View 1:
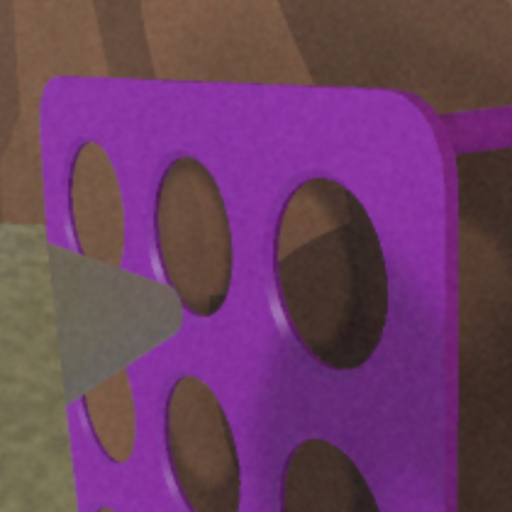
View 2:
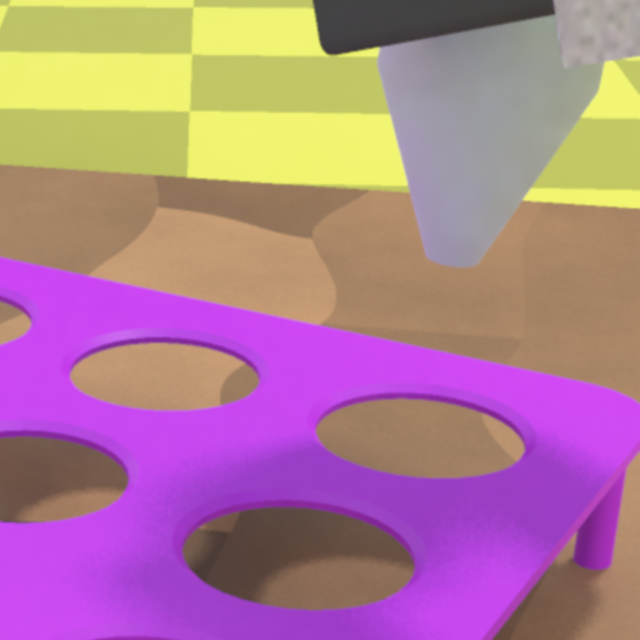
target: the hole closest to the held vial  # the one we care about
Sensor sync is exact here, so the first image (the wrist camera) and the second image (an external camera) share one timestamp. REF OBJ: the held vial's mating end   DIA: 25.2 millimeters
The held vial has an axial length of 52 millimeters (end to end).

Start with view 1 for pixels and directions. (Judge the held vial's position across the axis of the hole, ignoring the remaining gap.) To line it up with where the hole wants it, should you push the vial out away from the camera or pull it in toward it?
Push out

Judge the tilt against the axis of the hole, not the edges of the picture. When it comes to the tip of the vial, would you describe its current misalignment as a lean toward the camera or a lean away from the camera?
Away

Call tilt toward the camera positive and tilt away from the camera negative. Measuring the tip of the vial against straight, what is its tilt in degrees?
-4°

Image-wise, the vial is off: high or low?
Low

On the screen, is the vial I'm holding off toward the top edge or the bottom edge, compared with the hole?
bottom

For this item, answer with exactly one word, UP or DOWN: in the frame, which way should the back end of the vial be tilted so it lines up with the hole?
DOWN
